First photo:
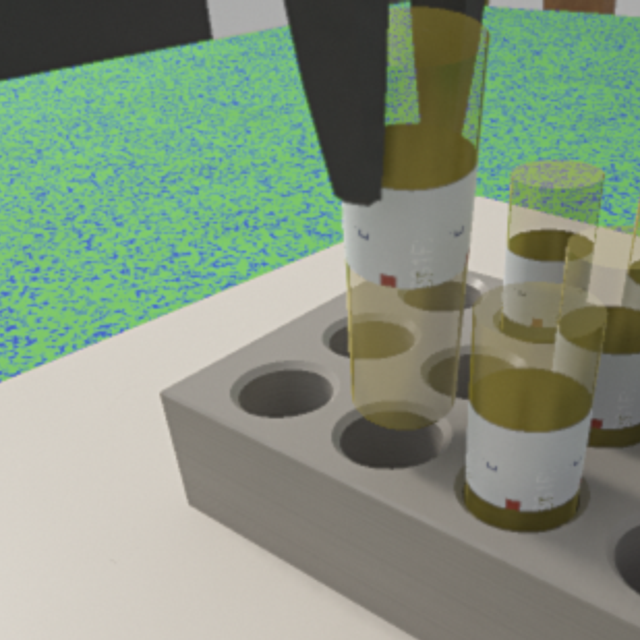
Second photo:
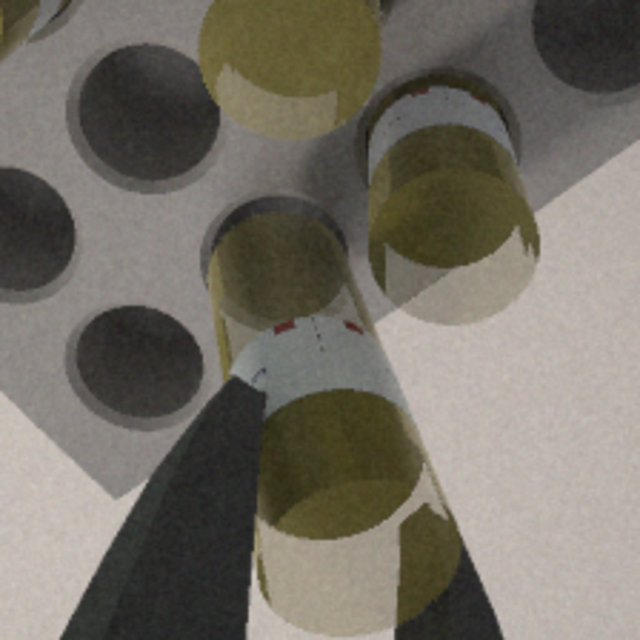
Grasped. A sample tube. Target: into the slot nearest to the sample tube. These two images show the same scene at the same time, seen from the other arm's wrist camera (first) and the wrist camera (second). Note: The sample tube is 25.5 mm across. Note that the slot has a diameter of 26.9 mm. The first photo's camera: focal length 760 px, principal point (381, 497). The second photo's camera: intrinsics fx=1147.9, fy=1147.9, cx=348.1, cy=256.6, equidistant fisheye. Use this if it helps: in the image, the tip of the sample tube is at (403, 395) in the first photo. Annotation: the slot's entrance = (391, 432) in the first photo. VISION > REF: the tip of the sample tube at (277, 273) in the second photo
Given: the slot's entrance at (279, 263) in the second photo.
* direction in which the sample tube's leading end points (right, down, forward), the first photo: [0.01, 0.63, 0.77]
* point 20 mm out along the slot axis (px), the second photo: (271, 313)
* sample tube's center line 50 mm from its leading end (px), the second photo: (320, 426)
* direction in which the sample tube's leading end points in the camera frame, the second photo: [-0.18, -0.43, 0.89]
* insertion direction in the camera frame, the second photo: [0.02, -0.43, 0.90]
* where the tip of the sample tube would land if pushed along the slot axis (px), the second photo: (281, 248)
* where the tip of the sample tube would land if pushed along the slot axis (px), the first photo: (404, 431)
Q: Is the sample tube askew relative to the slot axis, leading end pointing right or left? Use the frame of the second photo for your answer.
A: left
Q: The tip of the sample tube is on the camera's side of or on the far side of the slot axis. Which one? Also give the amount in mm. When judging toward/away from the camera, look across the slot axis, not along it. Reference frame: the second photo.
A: camera's side, 3.3 mm
